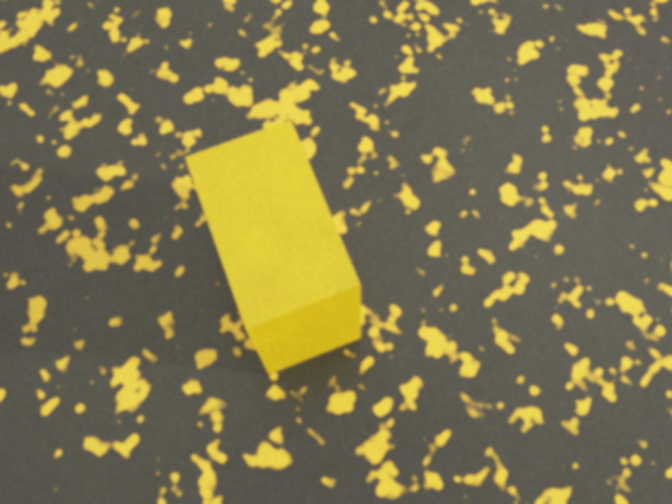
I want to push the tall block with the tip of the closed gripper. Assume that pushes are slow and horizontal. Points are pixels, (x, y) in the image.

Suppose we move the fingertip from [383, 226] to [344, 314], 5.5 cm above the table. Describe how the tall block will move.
It slides, and turns clockwise by about 20° (seen from above).
